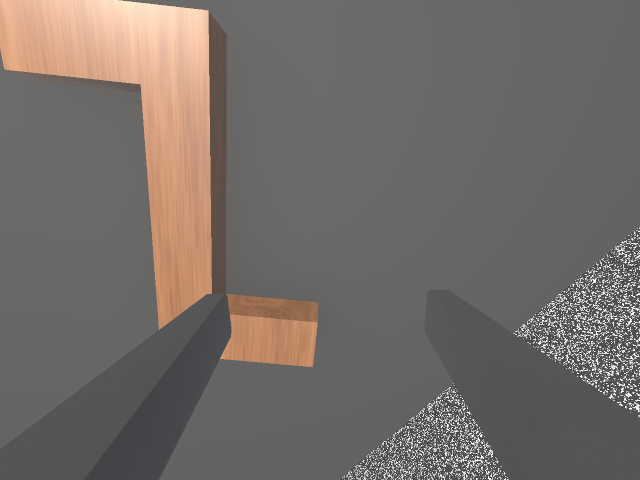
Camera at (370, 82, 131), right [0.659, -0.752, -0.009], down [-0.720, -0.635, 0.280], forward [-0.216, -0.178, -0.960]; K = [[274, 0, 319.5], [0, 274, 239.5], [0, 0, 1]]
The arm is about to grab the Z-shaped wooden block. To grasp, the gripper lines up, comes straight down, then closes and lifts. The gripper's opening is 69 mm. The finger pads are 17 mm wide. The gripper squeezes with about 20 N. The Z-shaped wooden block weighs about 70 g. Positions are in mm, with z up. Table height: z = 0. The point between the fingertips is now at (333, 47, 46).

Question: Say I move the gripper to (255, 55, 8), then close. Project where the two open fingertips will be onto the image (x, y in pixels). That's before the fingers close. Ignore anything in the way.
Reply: (155, 362) and (282, 360)

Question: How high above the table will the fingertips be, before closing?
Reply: 8 mm

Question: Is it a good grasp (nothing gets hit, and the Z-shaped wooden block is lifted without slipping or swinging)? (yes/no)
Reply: no
